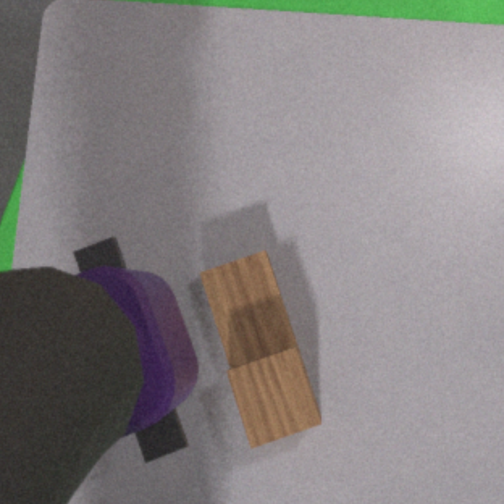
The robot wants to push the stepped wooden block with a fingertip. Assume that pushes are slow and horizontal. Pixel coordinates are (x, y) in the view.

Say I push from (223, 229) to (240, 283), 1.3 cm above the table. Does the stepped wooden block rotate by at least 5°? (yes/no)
no
